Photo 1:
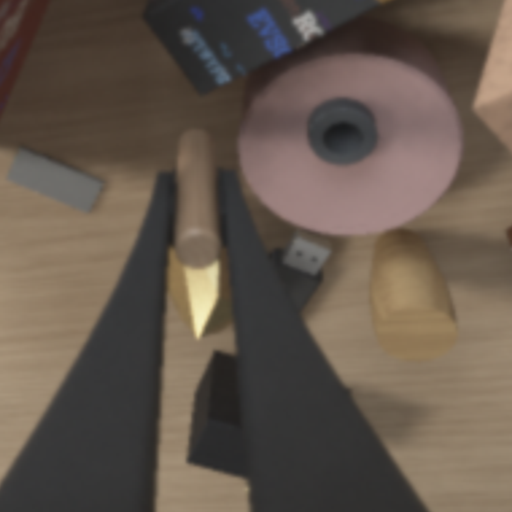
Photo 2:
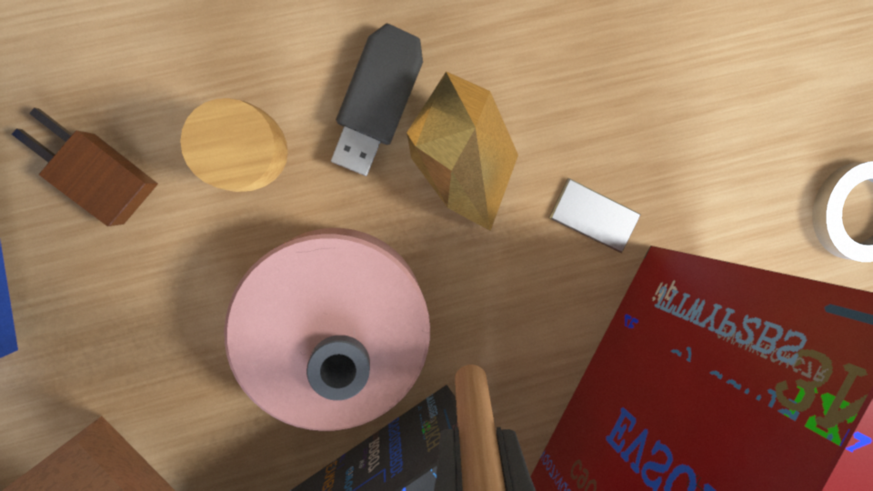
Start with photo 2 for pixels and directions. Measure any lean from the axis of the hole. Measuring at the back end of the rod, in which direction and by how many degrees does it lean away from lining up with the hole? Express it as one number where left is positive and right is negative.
+8°
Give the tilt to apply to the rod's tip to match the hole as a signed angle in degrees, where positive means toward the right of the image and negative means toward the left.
-8°
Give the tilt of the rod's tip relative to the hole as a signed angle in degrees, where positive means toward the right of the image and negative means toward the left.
+8°
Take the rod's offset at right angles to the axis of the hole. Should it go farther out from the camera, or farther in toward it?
Farther in toward the camera, 5.1 mm.
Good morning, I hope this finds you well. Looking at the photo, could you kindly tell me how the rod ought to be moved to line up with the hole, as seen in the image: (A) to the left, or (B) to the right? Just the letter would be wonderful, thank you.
A
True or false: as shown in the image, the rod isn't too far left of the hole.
True
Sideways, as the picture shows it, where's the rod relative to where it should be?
Too far right
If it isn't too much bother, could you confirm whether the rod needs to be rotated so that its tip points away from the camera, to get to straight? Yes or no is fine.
Yes
